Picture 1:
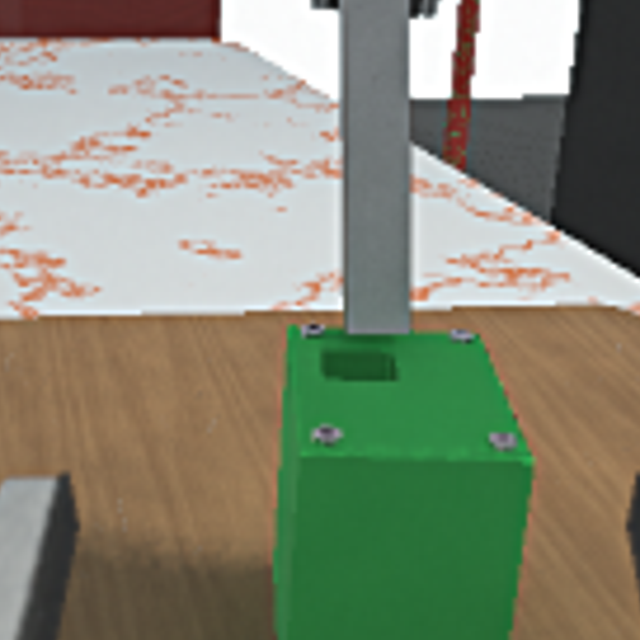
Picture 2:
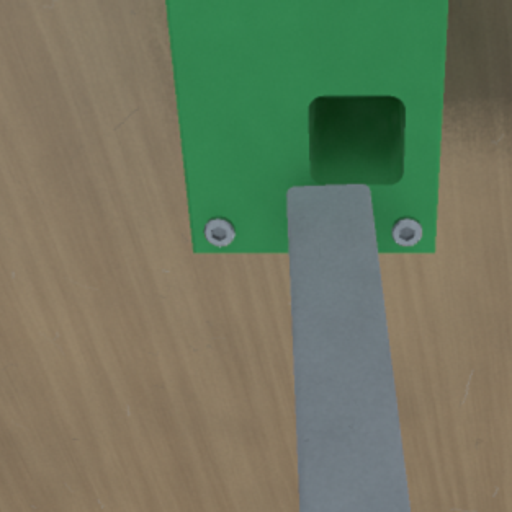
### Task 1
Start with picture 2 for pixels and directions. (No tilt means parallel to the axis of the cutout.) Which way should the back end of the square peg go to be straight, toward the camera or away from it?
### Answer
Toward the camera, by 11°.
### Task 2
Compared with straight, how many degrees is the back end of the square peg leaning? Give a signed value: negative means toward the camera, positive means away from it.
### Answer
+11°
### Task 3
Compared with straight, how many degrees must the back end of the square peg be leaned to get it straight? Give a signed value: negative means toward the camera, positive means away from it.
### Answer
-11°
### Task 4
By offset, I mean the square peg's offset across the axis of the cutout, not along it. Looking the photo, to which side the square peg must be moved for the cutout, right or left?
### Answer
Right
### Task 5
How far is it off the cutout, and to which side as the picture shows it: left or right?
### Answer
5 mm to the left
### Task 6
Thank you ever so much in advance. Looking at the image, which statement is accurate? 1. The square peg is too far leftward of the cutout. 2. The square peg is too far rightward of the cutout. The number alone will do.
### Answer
1
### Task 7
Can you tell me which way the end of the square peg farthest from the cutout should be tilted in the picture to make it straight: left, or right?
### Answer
Left
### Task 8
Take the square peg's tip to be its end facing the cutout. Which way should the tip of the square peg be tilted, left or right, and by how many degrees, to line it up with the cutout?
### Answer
Right, 4 degrees
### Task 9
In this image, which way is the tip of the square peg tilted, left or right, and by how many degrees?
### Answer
Left, 4 degrees
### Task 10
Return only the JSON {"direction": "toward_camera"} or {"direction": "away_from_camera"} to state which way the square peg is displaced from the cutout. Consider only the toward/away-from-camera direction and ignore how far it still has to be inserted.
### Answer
{"direction": "away_from_camera"}
